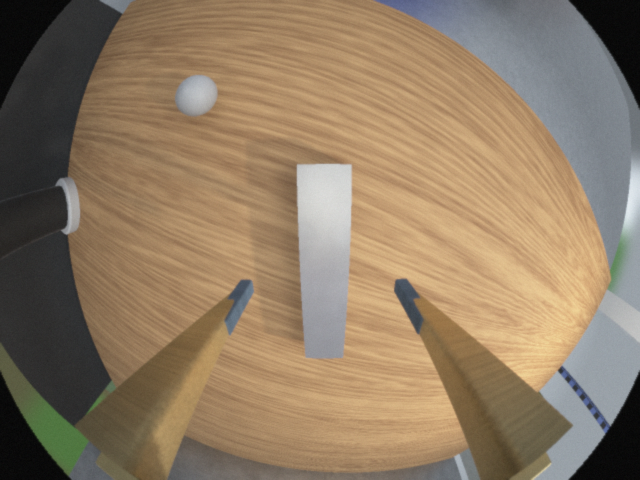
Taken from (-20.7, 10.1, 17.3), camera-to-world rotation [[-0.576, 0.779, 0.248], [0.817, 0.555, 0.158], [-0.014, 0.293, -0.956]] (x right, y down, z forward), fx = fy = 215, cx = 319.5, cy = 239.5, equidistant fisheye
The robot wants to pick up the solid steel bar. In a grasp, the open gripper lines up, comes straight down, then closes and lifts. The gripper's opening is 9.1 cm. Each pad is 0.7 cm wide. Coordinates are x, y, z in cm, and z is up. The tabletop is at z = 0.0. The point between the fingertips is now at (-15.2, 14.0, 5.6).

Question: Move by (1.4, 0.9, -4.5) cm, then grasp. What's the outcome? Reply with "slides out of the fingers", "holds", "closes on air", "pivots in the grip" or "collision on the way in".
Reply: holds

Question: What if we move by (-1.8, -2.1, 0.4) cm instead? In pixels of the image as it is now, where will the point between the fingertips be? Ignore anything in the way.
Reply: (310, 249)

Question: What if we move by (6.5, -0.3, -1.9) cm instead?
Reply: (275, 328)

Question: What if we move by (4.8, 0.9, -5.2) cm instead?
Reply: (301, 301)

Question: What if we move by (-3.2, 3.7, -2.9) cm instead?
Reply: (387, 261)

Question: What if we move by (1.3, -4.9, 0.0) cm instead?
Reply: (247, 260)
